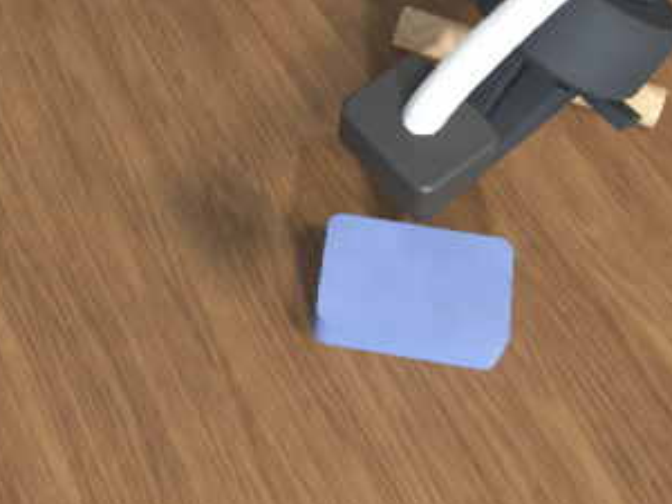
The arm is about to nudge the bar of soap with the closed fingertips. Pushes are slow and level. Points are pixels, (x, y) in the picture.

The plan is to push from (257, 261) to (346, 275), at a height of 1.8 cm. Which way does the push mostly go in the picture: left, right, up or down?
right

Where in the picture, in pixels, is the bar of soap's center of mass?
(412, 290)

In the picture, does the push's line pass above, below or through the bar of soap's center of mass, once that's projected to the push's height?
Through it

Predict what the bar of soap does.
It slides along with almost no turn.
